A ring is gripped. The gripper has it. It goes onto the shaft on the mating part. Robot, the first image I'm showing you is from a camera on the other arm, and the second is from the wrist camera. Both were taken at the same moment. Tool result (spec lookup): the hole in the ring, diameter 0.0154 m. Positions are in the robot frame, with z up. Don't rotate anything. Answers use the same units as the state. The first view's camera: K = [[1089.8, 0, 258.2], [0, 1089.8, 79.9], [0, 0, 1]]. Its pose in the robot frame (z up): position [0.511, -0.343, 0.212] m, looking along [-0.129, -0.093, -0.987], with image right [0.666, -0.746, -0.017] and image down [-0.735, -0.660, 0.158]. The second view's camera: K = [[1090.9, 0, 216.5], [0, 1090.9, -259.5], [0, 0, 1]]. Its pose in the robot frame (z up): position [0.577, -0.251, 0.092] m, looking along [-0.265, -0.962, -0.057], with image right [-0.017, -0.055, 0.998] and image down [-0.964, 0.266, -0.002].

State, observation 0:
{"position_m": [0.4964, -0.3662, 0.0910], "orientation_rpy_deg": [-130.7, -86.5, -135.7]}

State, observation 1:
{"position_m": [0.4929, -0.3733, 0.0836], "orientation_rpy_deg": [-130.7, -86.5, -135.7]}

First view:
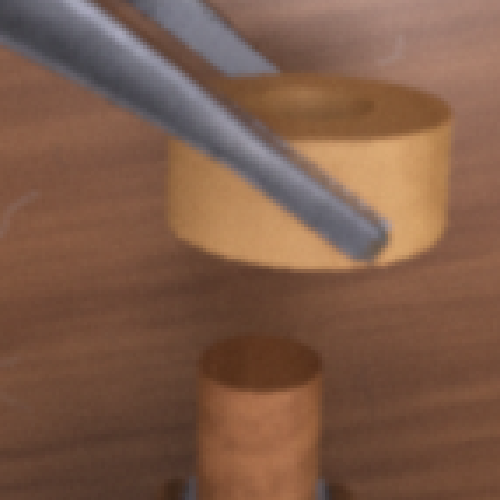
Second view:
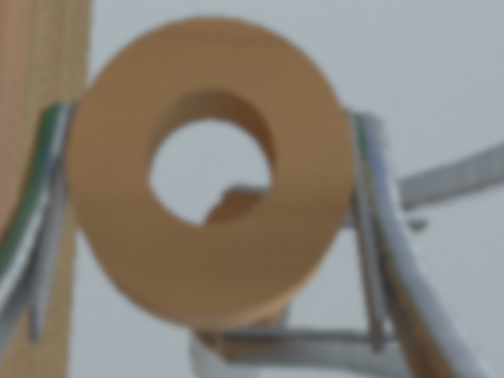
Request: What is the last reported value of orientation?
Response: [-130.7, -86.5, -135.7]

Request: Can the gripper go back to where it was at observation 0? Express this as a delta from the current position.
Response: [0.0035, 0.0071, 0.0074]

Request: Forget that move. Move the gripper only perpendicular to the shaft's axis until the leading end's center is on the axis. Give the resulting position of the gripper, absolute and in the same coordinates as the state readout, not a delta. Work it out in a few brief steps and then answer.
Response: Now at [0.4929, -0.3733, 0.0836]
Move by [-0.0035, 0.0036, 0.0057]
x: 0.4929 - 0.0035 = 0.4894
y: -0.3733 + 0.0036 = -0.3697
z: 0.0836 + 0.0057 = 0.0893
Answer: [0.4894, -0.3697, 0.0893]
